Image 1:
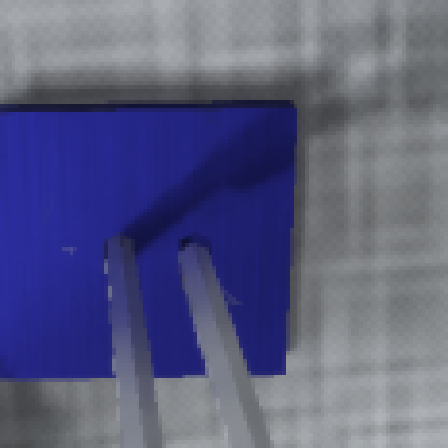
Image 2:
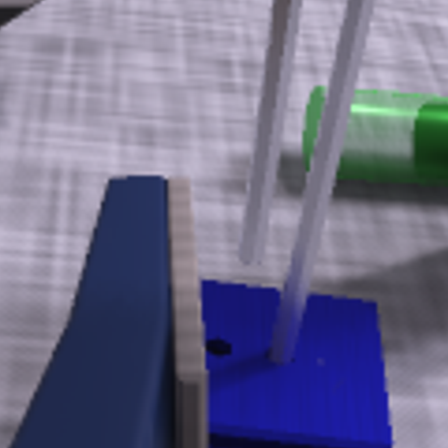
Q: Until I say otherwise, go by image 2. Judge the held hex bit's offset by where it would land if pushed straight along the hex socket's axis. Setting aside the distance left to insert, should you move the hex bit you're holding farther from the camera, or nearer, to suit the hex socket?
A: Farther
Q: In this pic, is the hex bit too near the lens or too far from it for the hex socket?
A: Too near
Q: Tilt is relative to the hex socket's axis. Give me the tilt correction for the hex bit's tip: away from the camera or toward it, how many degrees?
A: Away from the camera, 6°
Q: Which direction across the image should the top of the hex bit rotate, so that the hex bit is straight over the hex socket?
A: Right
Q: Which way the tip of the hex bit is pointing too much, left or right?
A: It points too much to the right.
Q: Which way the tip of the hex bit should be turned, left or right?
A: It should be turned to the left.
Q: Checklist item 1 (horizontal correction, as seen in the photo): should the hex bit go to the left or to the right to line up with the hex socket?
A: Left
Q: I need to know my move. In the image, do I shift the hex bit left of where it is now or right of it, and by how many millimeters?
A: Left of it, 2.0 mm
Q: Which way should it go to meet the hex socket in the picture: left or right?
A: Left
